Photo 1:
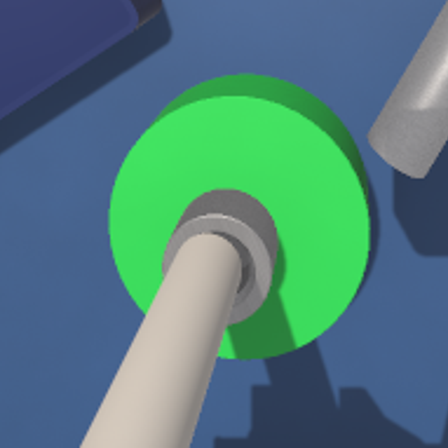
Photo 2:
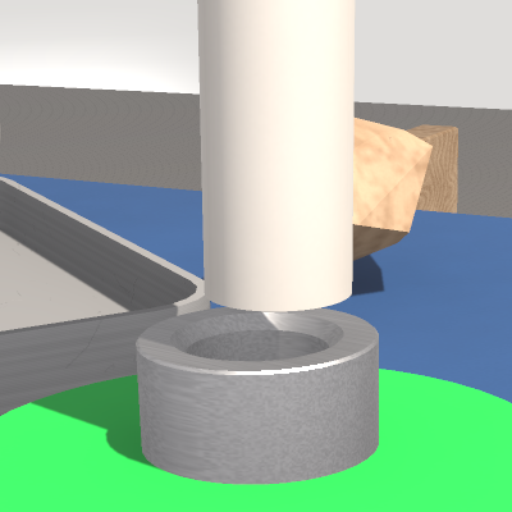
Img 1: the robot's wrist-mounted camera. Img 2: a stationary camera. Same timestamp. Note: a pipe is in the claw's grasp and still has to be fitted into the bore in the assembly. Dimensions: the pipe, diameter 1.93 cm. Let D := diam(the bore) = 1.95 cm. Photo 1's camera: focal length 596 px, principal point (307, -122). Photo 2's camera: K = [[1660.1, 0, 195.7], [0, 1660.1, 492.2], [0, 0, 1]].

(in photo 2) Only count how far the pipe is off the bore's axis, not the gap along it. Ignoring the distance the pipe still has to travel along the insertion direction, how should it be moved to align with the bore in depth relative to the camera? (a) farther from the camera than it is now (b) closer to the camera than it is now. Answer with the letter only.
a

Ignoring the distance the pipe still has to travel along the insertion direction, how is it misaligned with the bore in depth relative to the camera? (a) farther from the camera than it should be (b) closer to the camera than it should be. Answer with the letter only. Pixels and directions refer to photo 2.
b

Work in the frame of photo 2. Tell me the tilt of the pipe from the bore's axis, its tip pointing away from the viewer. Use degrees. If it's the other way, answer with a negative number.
0

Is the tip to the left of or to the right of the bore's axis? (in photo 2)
Right

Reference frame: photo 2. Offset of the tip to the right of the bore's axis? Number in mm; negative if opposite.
3

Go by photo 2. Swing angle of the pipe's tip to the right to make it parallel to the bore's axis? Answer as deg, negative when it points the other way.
1

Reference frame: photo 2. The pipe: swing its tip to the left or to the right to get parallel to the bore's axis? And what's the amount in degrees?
Right, 1°
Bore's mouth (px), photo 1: (216, 271)
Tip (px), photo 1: (208, 267)
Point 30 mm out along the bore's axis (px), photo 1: (188, 352)
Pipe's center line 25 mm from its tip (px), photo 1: (181, 334)
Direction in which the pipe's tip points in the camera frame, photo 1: [0.09, 0.01, 1.00]
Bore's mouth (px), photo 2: (256, 335)
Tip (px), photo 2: (278, 291)
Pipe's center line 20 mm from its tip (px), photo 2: (277, 137)
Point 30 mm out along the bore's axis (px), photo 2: (249, 111)
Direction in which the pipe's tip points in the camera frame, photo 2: [0.03, 0.93, 0.37]
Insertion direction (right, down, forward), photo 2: [0.04, 0.93, 0.36]
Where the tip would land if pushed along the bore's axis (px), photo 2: (279, 345)
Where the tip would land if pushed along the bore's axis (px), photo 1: (214, 251)
